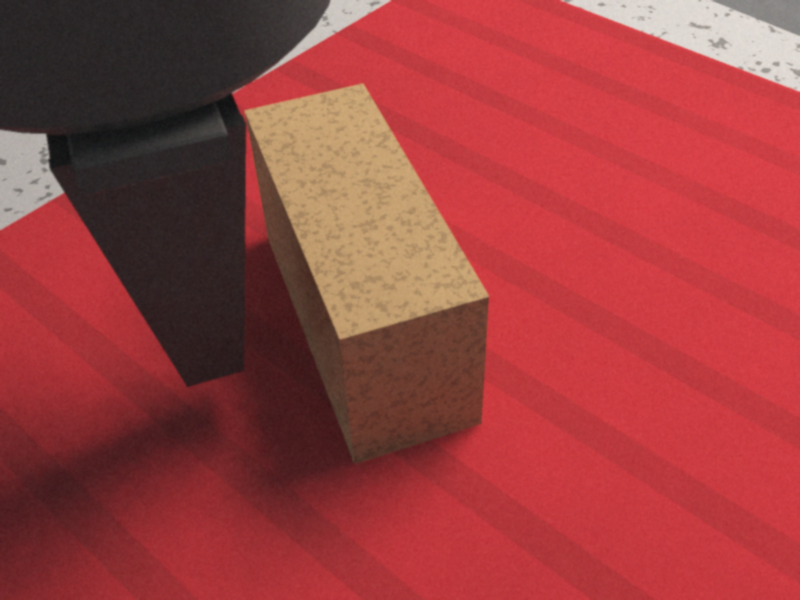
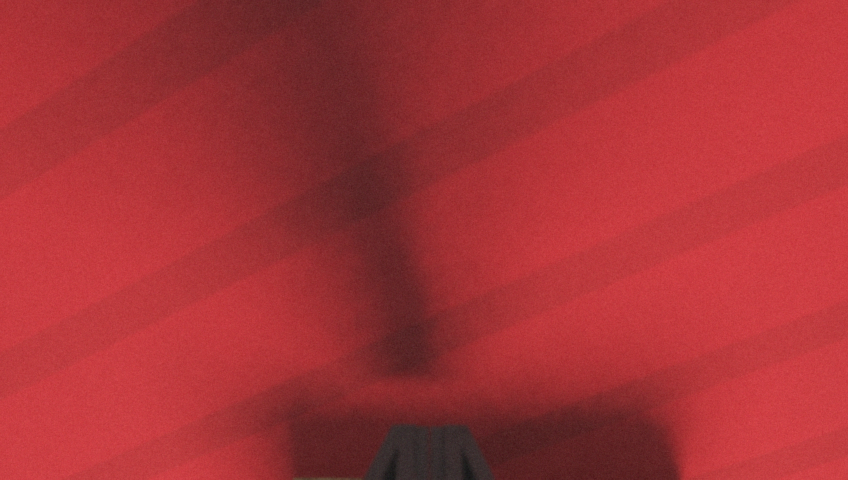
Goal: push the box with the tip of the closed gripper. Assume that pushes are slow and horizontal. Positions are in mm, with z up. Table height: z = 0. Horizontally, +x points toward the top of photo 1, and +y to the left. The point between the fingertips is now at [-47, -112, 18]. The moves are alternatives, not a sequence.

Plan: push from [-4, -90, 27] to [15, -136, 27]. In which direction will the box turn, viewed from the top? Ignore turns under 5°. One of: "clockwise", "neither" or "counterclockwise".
clockwise

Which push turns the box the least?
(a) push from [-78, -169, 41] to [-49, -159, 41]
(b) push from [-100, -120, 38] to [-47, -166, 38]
(a)

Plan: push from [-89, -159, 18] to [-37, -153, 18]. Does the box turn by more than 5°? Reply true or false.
false

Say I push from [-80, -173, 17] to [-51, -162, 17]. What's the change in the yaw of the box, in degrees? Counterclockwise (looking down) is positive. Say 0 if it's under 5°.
0

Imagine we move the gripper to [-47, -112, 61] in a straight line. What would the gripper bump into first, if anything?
Nothing
